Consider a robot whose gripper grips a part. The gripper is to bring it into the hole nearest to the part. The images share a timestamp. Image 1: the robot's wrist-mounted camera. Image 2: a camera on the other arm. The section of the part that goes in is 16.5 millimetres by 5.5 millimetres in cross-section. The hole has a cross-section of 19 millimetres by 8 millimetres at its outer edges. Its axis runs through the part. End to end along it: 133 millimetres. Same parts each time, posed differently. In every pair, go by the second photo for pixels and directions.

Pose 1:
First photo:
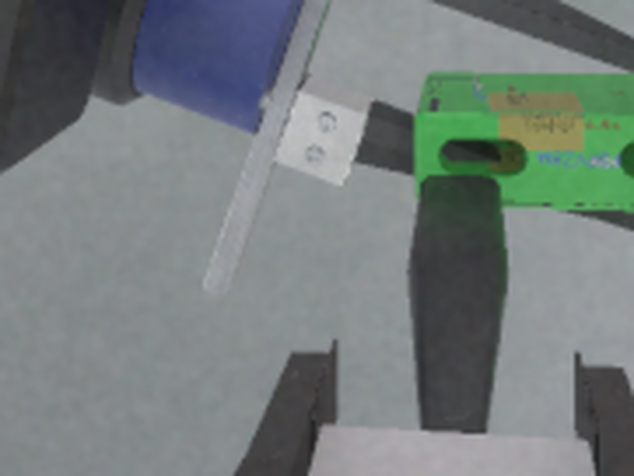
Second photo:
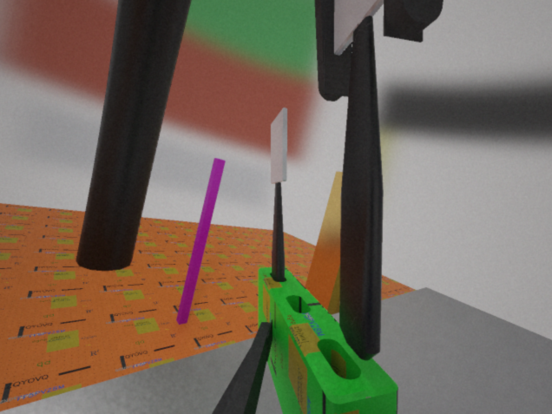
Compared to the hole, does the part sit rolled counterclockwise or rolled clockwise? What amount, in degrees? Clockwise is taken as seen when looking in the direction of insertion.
0.5° clockwise

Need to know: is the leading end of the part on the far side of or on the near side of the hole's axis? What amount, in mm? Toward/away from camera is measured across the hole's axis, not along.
2 mm to the near side

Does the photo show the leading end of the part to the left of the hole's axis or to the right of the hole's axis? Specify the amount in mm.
6 mm right

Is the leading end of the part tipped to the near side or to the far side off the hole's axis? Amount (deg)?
0.0°

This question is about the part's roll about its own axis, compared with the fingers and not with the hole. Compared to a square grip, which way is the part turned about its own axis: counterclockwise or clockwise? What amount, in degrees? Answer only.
0.0°

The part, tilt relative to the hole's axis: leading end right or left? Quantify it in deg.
0.0°
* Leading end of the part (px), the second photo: (357, 349)
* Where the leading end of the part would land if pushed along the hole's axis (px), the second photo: (357, 364)

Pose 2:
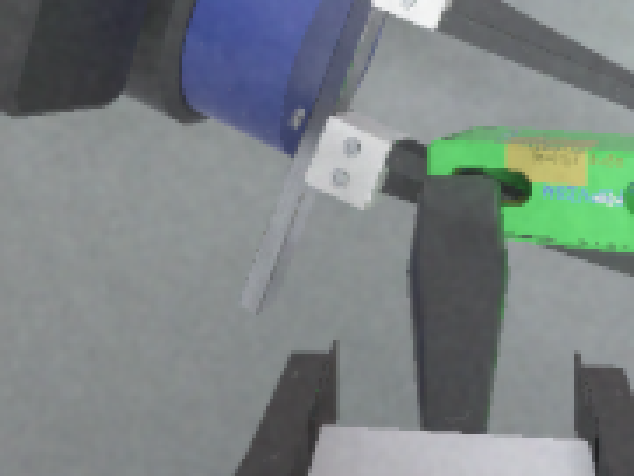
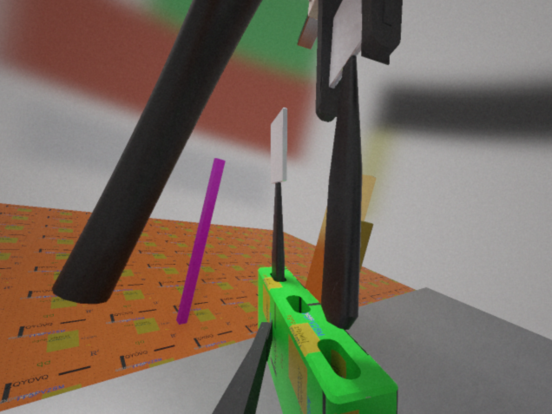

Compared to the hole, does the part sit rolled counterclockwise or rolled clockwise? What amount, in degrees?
0.1° clockwise

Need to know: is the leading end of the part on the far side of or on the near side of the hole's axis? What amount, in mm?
4 mm to the near side

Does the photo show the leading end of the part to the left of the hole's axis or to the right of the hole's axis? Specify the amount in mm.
0 mm

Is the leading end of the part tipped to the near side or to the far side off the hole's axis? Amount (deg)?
16.8° to the near side

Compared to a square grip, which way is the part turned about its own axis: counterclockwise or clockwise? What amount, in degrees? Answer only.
0.0°

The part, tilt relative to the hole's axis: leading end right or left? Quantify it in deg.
2.1° left
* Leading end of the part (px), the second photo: (337, 324)
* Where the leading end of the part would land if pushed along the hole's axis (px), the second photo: (336, 365)

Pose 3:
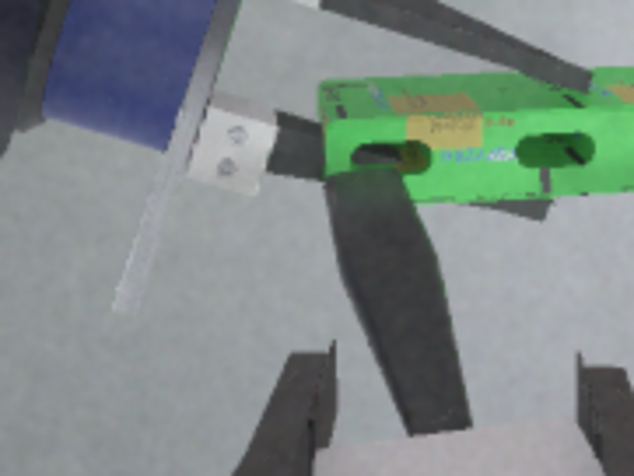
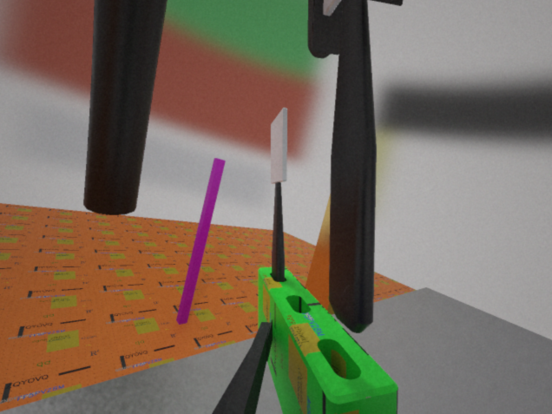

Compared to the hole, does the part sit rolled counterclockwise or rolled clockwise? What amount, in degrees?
2.8° counterclockwise

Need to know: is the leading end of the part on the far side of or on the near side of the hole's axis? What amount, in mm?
8 mm to the near side

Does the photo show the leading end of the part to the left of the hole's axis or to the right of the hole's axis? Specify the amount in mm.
3 mm right

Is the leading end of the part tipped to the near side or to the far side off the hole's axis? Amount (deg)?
0.8° to the near side

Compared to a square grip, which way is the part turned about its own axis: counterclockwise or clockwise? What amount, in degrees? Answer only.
3.8° counterclockwise

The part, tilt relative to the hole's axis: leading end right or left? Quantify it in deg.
0.2° left
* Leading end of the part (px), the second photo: (348, 323)
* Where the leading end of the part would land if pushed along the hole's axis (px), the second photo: (347, 376)

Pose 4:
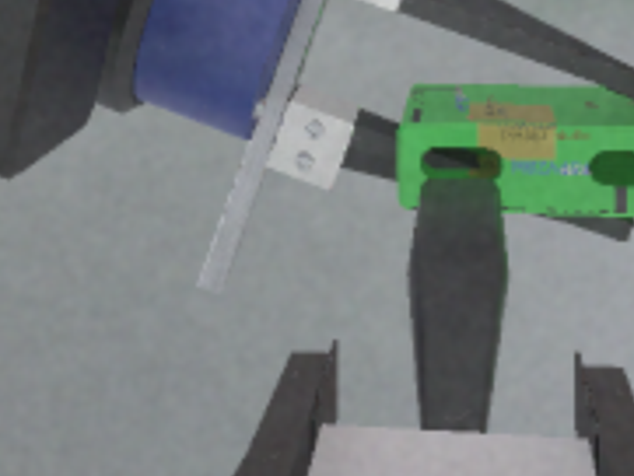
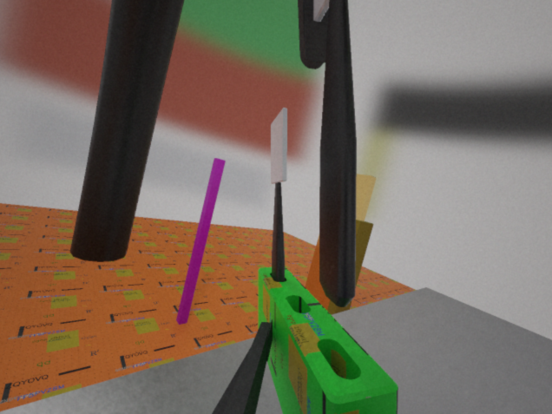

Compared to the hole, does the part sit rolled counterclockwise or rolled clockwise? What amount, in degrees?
0.0°

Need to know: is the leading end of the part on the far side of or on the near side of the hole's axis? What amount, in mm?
0 mm

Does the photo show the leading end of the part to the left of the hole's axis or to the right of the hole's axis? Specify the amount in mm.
1 mm left

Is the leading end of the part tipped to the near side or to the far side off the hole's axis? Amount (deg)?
0.1° to the far side

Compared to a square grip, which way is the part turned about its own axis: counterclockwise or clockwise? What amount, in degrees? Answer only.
0.0°

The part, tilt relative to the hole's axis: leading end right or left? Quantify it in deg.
0.2° right
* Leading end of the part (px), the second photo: (335, 299)
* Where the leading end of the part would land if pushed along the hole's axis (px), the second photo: (335, 357)

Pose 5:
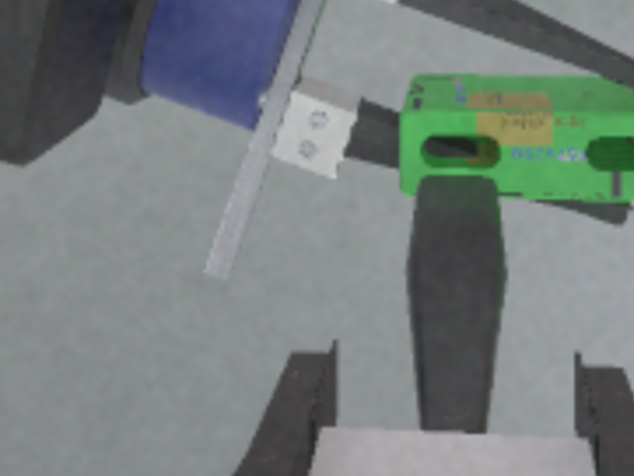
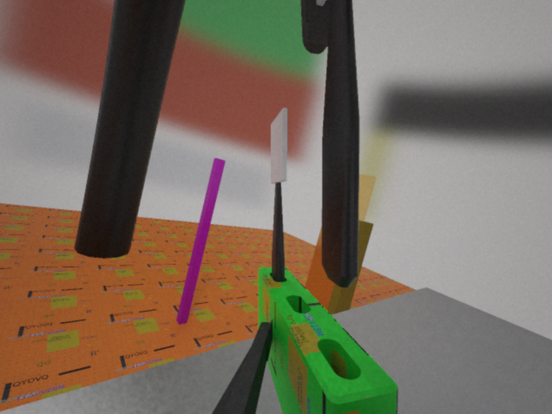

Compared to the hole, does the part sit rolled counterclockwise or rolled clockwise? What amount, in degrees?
0.0°

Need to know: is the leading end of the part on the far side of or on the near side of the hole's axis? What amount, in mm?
1 mm to the near side

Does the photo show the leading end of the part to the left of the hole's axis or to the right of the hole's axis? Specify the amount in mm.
0 mm

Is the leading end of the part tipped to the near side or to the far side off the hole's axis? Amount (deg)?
0.3° to the near side

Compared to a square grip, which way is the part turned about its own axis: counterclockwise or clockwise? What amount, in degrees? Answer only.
0.5° counterclockwise

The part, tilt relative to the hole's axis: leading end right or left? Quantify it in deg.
0.2° right
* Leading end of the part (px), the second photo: (338, 281)
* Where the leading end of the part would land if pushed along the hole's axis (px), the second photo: (337, 357)

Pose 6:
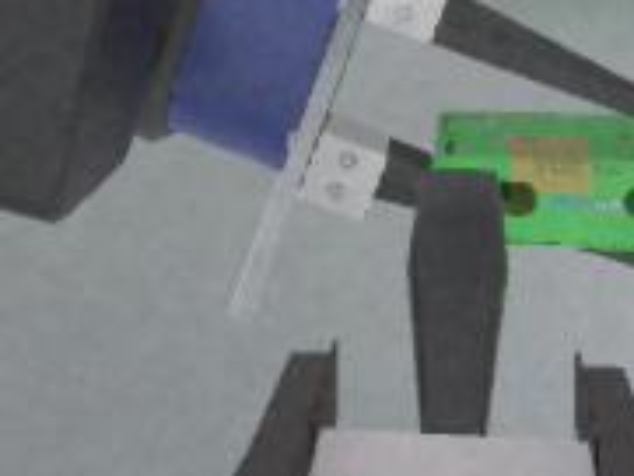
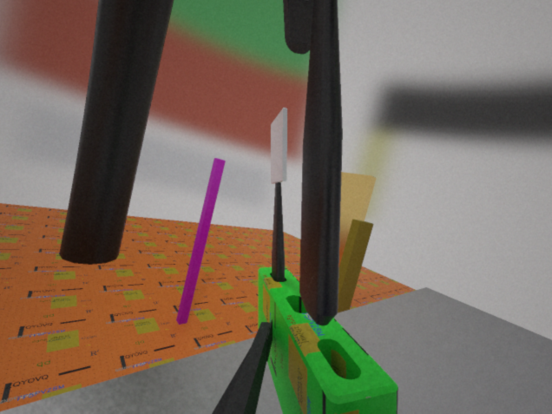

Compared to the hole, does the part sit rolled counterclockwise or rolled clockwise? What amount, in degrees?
0.3° counterclockwise

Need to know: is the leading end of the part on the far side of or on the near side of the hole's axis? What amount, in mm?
12 mm to the near side

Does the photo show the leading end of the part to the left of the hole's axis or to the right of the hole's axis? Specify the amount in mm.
6 mm left

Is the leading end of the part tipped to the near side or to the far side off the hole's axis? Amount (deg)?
0.6° to the near side

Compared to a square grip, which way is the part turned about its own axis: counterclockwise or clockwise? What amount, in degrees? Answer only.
0.0°

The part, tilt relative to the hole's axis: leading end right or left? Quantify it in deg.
0.9° left
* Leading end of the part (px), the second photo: (316, 316)
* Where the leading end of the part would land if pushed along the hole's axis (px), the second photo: (315, 382)
